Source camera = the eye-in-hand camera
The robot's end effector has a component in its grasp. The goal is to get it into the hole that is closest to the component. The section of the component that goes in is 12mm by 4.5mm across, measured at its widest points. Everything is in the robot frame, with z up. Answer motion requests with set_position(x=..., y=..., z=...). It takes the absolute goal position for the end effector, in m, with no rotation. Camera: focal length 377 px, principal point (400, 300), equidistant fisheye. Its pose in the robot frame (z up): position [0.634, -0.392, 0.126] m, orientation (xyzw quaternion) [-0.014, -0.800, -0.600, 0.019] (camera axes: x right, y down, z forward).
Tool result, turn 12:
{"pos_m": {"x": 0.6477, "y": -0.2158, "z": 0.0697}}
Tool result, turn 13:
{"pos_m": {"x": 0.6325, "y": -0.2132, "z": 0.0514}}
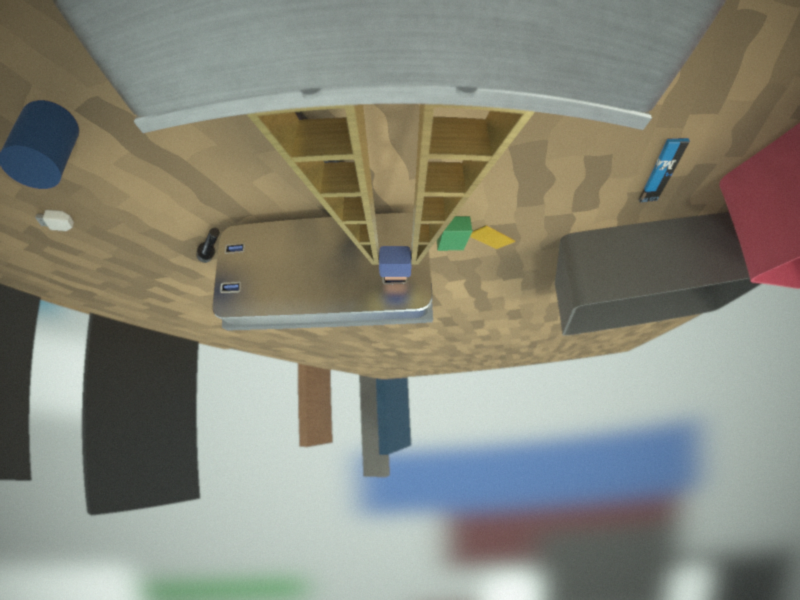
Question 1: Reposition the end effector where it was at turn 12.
set_position(x=0.6477, y=-0.2158, z=0.0697)
